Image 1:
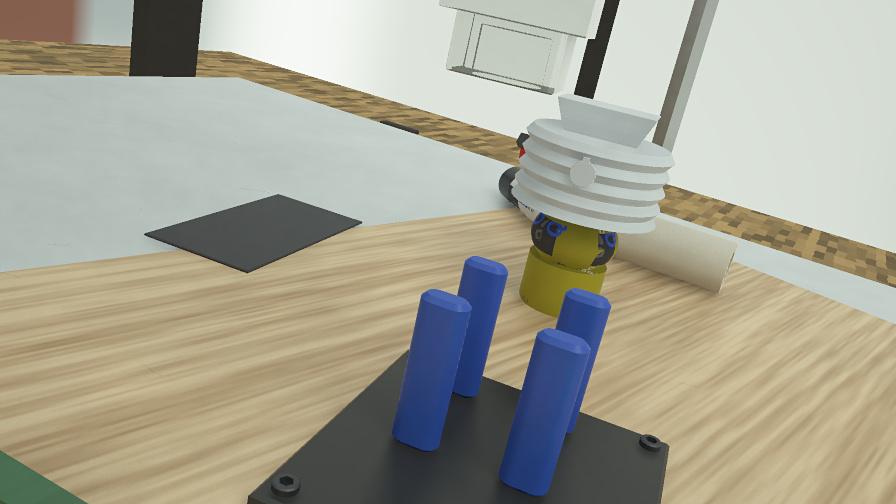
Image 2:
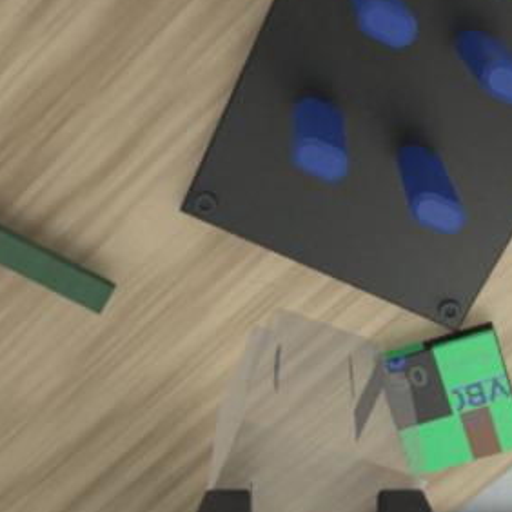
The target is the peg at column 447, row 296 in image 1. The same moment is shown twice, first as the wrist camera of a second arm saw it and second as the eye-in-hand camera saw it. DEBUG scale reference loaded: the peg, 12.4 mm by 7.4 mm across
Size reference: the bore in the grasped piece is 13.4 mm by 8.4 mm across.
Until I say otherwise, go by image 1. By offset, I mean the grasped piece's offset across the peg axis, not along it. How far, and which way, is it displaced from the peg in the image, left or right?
1.8 mm right

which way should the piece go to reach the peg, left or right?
left

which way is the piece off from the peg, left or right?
right

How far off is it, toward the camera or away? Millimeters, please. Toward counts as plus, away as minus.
+19.7 mm
